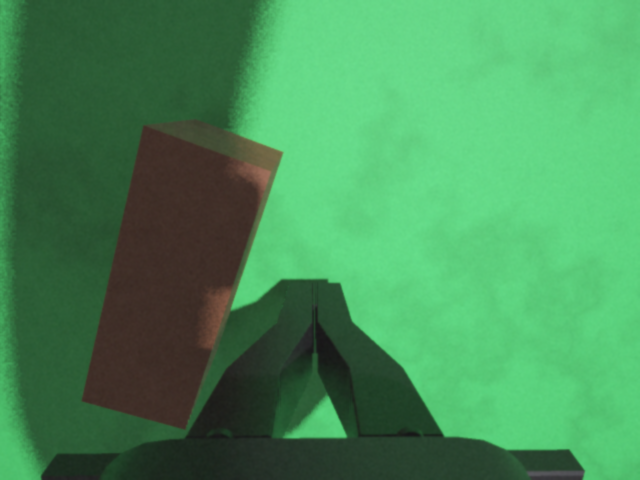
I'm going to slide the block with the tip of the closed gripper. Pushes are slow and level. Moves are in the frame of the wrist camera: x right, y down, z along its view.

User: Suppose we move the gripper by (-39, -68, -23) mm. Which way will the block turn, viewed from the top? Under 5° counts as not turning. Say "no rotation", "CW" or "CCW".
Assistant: CCW
